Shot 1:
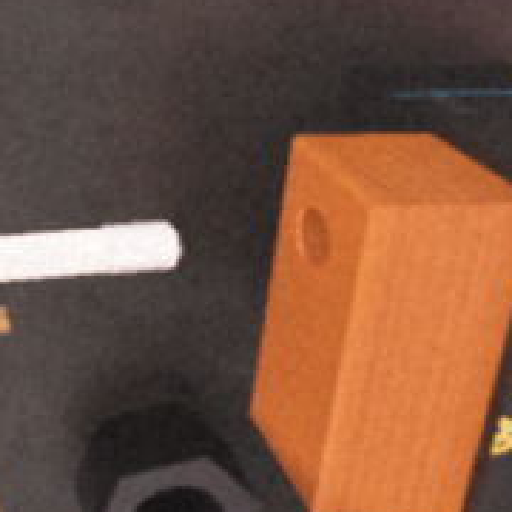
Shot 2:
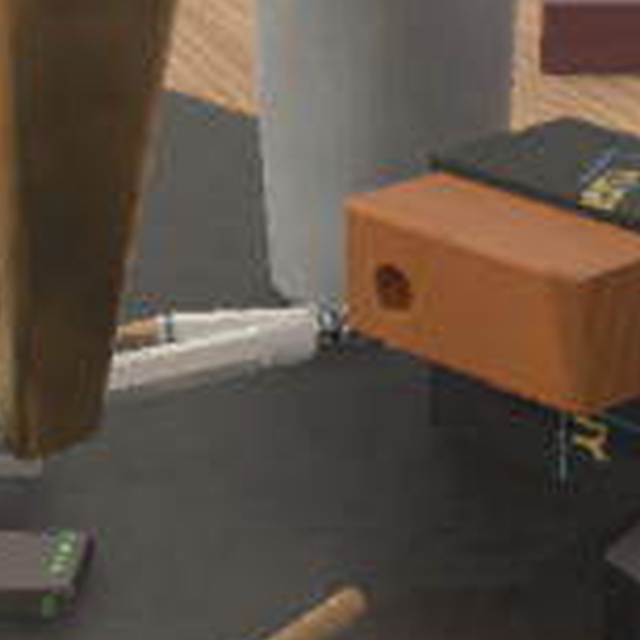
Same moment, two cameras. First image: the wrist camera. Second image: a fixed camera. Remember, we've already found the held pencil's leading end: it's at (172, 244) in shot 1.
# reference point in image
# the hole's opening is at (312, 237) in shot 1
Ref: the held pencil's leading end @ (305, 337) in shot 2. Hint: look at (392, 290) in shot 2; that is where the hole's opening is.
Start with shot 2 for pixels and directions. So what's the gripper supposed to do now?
Swing the held pencil's tail end 4.8° down in the image and 2.8° away from the camera, pivoting on its leading end. Move the held pencil 2.9 mm up in the image and 0.8 mm away from the camera. Then guide it straight in.
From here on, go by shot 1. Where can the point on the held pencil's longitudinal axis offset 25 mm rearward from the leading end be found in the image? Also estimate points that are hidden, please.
(24, 256)
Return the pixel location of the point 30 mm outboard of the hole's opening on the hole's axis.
(129, 241)
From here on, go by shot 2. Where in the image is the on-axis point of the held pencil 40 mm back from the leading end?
(114, 379)
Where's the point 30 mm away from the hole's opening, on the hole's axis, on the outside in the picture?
(260, 334)
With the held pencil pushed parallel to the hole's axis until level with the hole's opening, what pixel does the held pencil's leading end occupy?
(399, 305)
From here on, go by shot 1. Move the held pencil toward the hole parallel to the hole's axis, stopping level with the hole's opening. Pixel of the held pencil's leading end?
(303, 241)
